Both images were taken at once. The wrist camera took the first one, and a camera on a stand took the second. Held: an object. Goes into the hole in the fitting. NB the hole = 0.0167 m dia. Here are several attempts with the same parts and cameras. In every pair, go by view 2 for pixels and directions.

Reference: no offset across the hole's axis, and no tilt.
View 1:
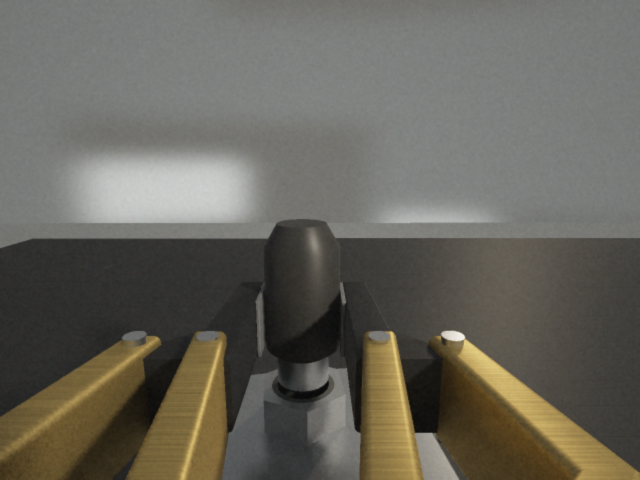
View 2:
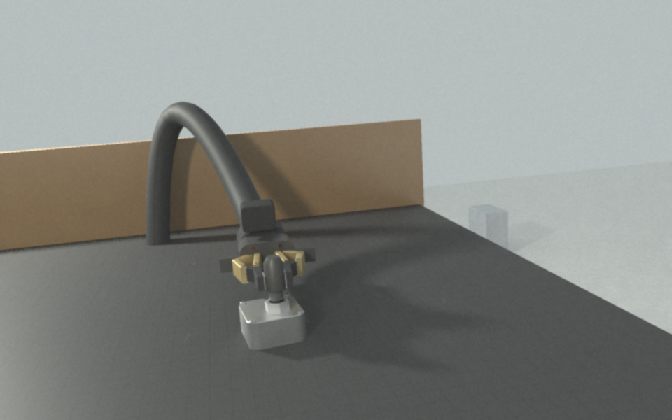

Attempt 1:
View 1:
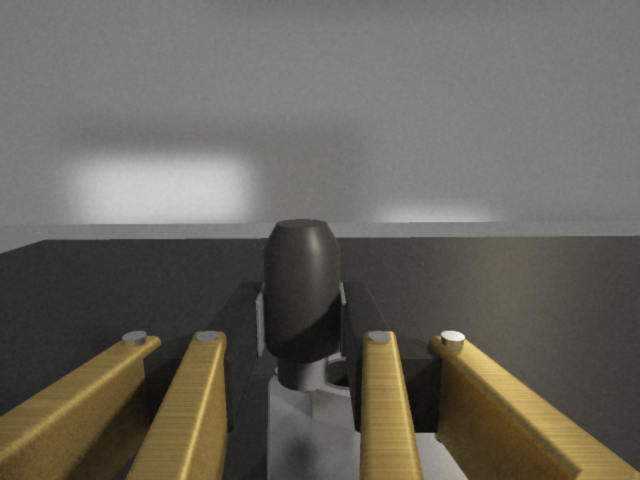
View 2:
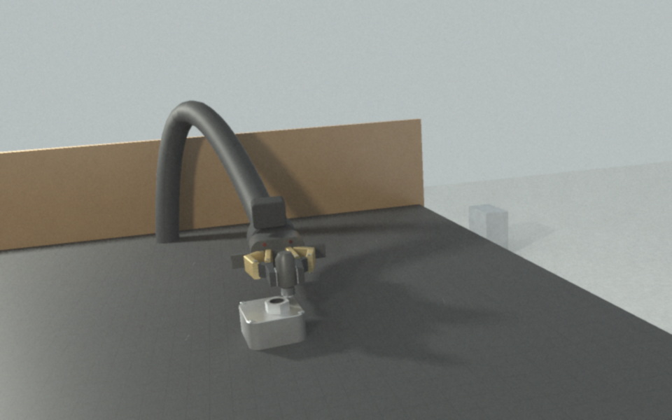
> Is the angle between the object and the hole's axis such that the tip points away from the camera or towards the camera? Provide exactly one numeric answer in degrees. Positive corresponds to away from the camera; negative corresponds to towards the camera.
0.0

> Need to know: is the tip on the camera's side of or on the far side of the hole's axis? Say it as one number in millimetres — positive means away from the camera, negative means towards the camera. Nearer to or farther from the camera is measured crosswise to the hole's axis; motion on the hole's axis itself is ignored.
9.1
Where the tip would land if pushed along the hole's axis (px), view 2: x=288, y=296

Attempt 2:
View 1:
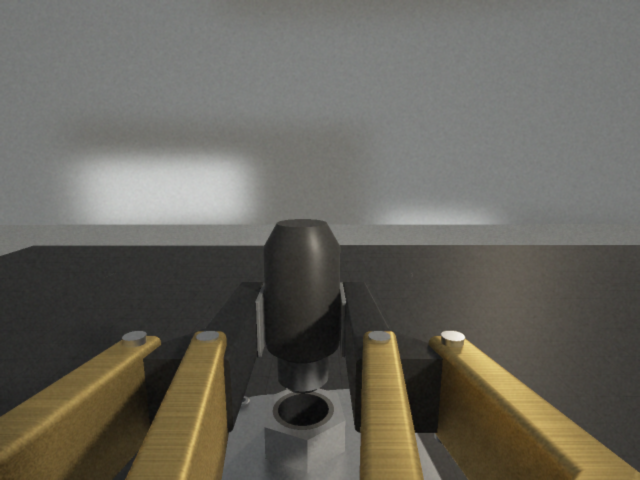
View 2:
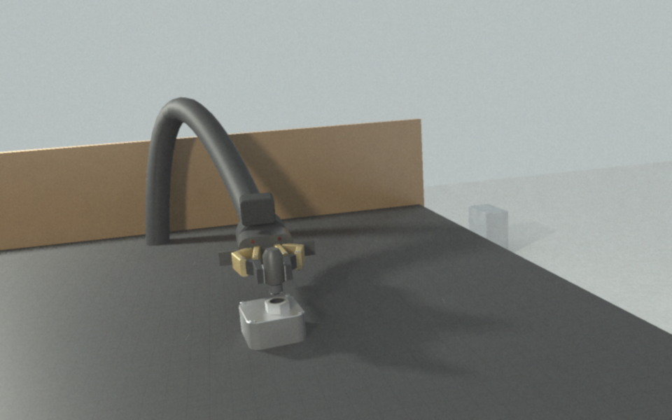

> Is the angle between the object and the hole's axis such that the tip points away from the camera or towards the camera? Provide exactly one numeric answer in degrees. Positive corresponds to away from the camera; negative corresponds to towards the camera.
0.3

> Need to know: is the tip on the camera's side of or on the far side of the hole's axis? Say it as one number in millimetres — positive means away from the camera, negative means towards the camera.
0.0
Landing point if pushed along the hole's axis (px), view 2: x=276, y=300

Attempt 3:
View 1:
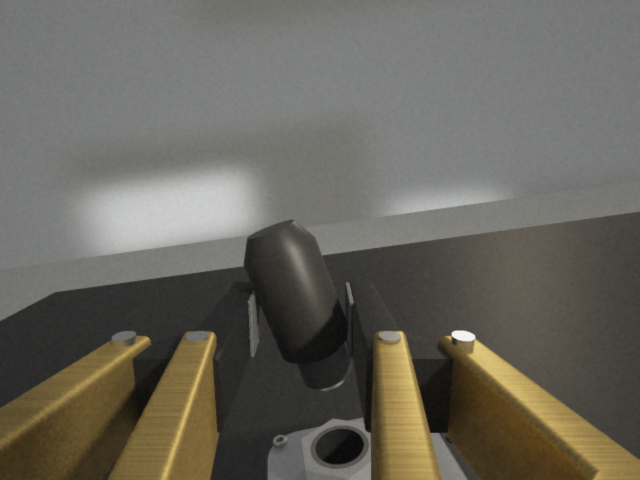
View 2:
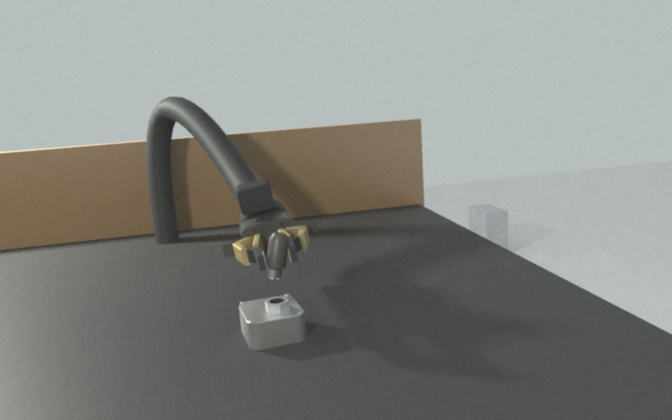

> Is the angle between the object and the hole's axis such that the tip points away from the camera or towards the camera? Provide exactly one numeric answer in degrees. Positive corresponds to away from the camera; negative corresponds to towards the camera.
-0.9

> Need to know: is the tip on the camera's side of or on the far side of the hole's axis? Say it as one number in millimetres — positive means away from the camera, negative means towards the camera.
2.0
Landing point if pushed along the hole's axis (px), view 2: x=276, y=300
